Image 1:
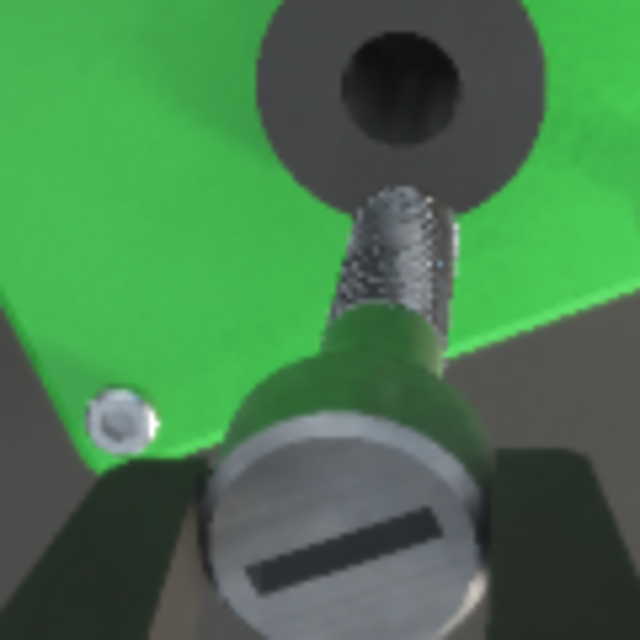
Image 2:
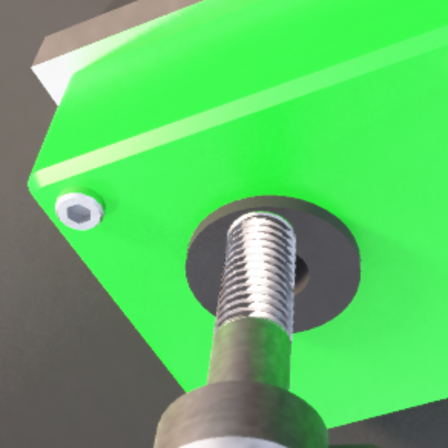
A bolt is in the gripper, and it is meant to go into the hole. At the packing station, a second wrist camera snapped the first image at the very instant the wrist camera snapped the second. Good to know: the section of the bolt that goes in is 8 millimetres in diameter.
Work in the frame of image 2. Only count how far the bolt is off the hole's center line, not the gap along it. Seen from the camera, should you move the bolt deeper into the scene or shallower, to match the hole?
Deeper
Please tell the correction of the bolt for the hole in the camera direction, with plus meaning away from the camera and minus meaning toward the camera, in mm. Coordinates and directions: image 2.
+9.5 mm
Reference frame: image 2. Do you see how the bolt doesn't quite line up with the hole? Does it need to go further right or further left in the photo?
It needs to go further right.
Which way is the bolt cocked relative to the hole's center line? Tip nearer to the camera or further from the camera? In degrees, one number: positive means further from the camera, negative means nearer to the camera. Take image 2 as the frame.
+4
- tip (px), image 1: (406, 233)
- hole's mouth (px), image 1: (400, 89)
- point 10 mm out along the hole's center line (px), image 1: (388, 131)
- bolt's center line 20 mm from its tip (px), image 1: (377, 377)
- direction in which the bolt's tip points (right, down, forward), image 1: [0.03, -0.33, 0.94]
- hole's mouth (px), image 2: (273, 274)
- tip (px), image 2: (262, 237)
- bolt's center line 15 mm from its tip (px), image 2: (253, 327)
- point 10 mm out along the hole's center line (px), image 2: (268, 333)
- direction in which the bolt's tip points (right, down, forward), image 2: [-0.01, -0.57, 0.82]
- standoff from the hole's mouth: 4.2 mm
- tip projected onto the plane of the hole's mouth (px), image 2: (264, 214)
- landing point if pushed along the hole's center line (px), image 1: (410, 212)
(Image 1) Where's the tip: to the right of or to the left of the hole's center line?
right
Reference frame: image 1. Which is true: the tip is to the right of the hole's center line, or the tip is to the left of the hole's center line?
right
